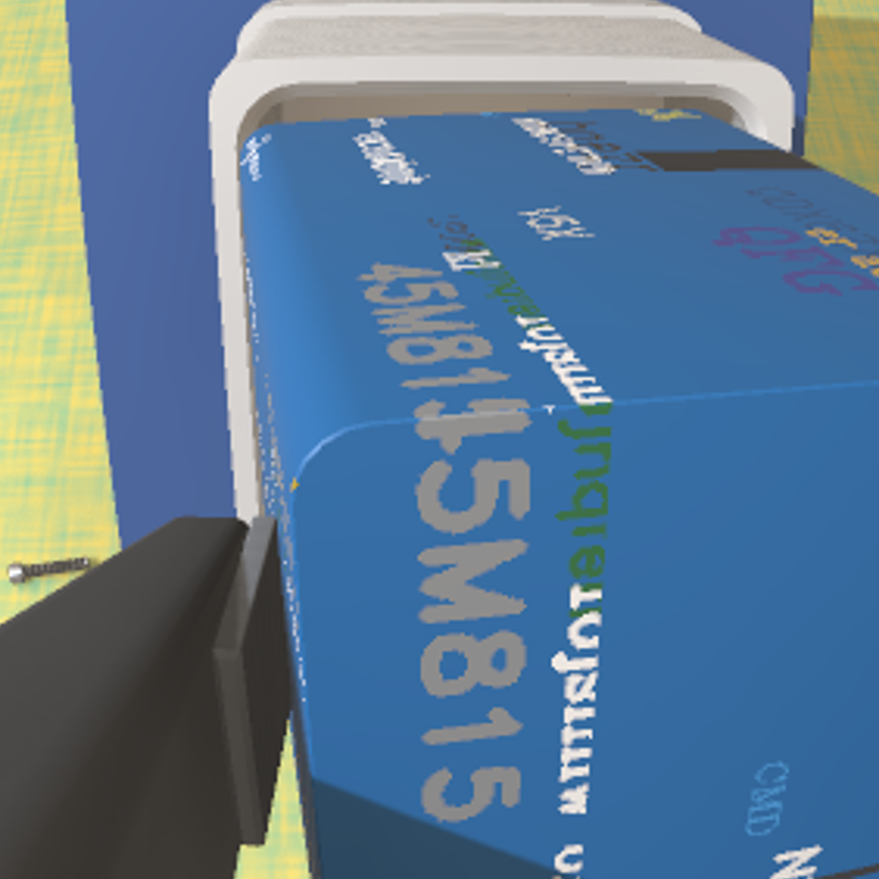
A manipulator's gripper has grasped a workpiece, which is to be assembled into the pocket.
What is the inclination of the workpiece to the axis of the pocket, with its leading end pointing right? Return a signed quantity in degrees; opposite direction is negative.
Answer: -7
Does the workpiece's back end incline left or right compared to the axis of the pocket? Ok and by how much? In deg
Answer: 7° right
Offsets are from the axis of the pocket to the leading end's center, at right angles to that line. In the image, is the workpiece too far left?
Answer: Yes
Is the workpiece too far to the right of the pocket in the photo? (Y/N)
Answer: N
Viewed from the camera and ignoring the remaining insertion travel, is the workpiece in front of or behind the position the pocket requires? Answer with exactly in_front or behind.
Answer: in_front
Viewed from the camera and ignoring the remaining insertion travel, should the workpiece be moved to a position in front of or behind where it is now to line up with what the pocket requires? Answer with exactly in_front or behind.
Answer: behind
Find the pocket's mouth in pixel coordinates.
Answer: (504, 336)
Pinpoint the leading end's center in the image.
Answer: (489, 346)
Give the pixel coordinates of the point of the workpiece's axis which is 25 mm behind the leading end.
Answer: (539, 425)
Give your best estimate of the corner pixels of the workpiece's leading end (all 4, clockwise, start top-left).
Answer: (237, 126), (721, 108), (692, 529), (269, 572)
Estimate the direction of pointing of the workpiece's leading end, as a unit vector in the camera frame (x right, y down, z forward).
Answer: [-0.15, -0.42, 0.89]
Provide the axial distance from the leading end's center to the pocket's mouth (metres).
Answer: 0.004
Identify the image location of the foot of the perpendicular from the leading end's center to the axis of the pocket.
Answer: (507, 348)
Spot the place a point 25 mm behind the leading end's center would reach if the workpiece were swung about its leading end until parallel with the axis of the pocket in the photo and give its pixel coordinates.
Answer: (509, 429)
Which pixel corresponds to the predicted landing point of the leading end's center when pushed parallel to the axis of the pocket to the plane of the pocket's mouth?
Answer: (486, 334)
